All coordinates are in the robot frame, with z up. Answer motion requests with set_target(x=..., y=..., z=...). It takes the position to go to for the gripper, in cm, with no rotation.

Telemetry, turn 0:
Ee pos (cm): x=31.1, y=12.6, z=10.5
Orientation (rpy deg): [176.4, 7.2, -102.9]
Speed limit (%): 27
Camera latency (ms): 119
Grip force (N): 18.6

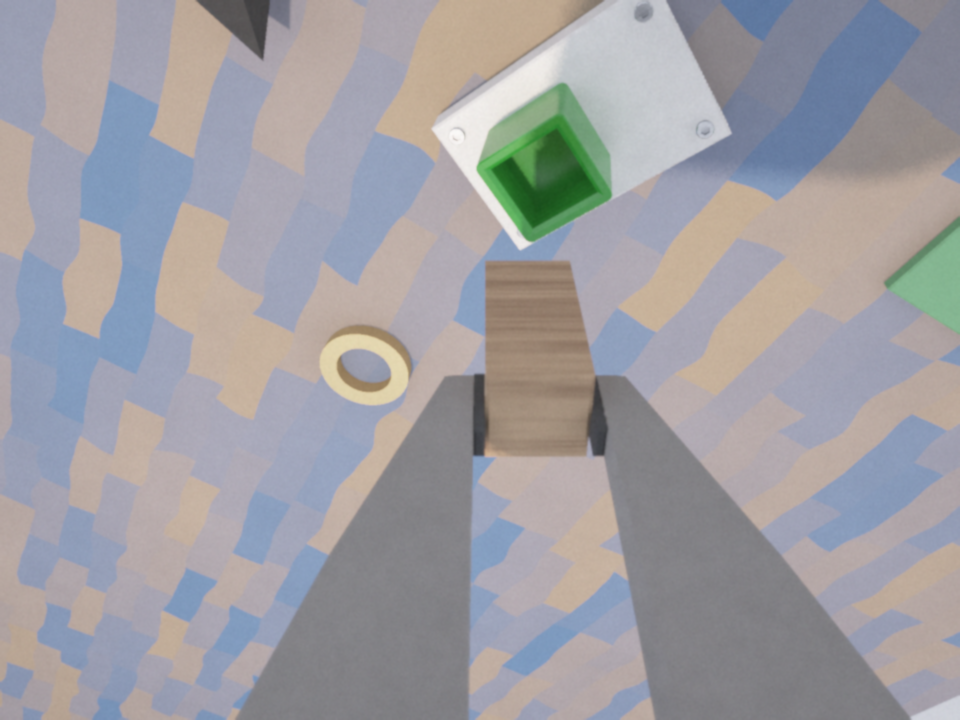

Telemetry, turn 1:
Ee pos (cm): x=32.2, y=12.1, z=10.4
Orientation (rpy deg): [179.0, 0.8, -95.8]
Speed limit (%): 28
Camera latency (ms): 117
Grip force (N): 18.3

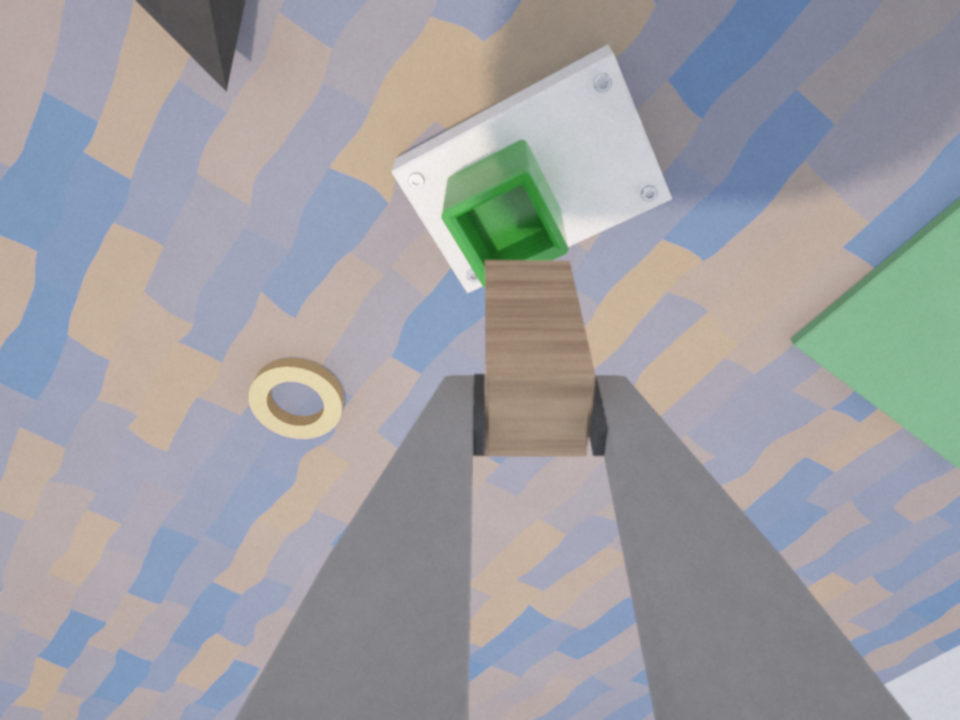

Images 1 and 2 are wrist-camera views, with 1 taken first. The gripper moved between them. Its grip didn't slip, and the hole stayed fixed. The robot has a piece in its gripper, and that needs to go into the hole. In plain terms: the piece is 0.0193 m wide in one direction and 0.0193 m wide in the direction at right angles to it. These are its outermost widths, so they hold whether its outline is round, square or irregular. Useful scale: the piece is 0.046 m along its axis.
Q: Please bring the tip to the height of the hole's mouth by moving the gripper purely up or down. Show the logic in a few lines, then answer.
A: Now at x=32.2, y=12.1, z=10.4
Move by x=0.0, y=0.0, z=-3.2
x: 32.2 + 0.0 = 32.2
y: 12.1 + 0.0 = 12.1
z: 10.4 - 3.2 = 7.2
Answer: set_target(x=32.2, y=12.1, z=7.2)
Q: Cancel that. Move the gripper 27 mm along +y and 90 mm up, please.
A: set_target(x=32.2, y=14.8, z=19.4)
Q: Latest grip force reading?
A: 18.3 N
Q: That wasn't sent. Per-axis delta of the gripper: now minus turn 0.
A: x=1.1, y=-0.5, z=-0.1
